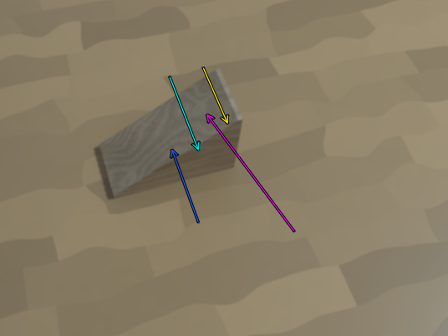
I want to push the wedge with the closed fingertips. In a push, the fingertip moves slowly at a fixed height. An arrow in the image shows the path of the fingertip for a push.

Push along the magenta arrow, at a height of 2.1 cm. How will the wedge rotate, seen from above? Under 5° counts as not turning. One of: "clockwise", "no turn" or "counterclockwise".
counterclockwise
